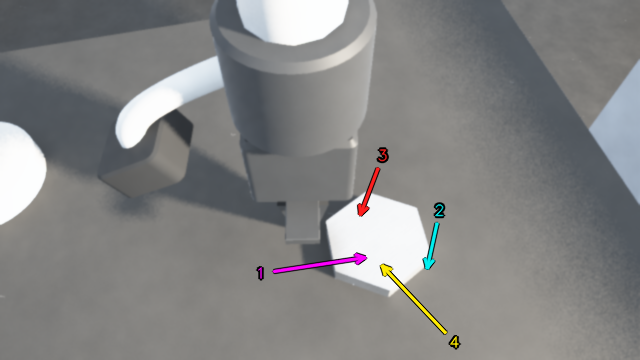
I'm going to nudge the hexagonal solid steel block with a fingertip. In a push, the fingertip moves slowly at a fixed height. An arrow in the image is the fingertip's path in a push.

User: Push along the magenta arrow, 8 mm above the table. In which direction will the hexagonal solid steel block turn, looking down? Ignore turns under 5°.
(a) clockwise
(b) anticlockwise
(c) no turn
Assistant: b
